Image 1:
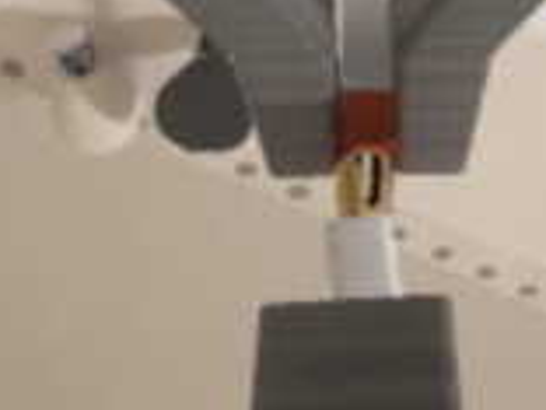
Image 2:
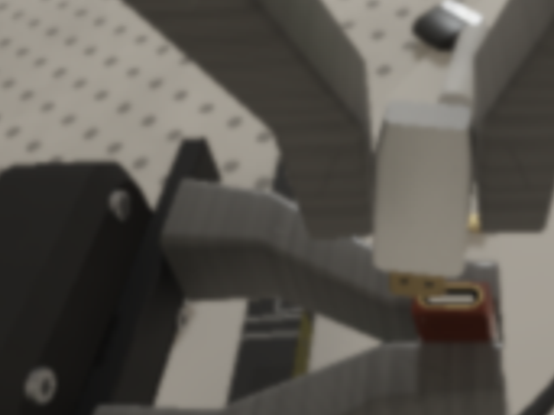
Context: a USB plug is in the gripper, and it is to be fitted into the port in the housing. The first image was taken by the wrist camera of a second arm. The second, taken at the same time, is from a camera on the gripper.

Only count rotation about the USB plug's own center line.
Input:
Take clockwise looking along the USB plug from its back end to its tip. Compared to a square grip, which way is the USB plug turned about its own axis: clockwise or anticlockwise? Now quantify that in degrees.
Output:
6.0° clockwise
